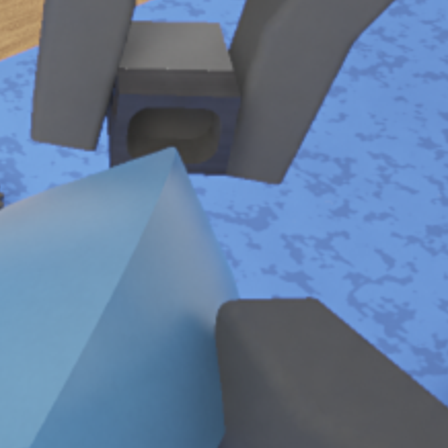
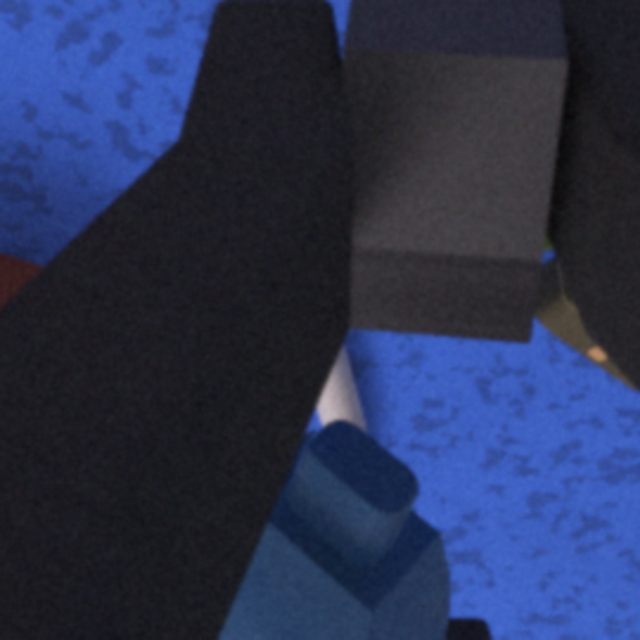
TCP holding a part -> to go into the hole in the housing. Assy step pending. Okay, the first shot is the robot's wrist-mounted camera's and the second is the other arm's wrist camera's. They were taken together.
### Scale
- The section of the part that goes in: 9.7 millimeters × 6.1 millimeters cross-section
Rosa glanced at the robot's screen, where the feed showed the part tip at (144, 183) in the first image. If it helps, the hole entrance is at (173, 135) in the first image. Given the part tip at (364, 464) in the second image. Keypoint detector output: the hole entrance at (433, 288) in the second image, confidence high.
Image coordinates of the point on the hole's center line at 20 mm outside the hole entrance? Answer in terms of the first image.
(186, 219)
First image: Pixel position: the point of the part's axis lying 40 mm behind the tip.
(34, 406)
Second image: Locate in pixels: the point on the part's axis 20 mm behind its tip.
(299, 602)
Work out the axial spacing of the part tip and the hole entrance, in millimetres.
17.3 mm
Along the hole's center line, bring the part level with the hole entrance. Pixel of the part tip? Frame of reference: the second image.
(370, 306)
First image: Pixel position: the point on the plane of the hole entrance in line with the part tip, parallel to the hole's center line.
(136, 114)
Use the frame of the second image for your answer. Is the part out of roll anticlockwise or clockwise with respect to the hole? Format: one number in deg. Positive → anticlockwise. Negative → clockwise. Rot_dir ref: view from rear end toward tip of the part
31
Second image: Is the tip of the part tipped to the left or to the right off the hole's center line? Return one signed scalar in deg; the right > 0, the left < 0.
16
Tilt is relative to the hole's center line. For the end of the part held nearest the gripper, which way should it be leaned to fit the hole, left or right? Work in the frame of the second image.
right
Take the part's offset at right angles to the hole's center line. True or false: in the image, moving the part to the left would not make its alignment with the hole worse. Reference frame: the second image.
False
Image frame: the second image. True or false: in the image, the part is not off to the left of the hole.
False
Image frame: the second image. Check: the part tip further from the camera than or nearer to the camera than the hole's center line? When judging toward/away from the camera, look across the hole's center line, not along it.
nearer
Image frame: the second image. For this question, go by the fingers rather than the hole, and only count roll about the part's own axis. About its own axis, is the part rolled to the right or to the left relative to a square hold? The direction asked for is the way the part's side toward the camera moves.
left
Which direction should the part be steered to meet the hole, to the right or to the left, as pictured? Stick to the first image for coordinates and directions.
It should be steered to the right.
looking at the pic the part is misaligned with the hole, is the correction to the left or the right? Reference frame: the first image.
to the right
